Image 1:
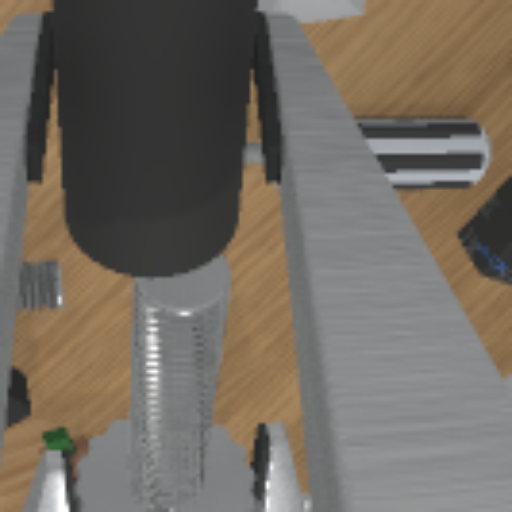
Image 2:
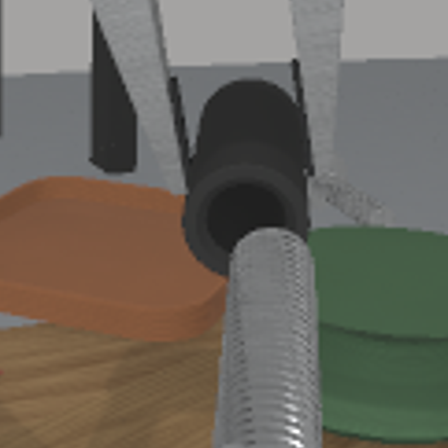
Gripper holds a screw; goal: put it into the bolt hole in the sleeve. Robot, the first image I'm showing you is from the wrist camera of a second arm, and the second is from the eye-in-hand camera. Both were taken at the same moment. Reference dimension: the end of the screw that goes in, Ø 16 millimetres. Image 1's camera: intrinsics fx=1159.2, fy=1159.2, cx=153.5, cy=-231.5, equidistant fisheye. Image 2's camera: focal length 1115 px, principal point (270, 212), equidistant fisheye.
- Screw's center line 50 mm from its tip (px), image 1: (171, 416)
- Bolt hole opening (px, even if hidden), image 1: (151, 211)
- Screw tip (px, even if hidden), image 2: (271, 263)
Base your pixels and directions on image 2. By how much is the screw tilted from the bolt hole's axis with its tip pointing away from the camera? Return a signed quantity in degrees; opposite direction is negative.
-2
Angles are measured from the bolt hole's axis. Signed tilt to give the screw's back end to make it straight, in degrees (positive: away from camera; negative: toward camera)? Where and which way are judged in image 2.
-2°
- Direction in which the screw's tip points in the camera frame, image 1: [0.03, -0.87, -0.49]
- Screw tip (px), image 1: (182, 271)
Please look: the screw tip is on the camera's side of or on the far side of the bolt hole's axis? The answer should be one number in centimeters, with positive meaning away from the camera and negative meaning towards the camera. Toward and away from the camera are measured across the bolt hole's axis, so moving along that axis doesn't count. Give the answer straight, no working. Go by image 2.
0.1
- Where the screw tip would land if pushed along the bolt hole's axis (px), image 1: (185, 204)
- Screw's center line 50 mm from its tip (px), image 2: (268, 418)
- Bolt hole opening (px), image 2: (246, 224)
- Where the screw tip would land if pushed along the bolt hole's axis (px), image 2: (271, 227)
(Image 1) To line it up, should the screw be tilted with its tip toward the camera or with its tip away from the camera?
Tilt it 2° with its tip away from the camera.
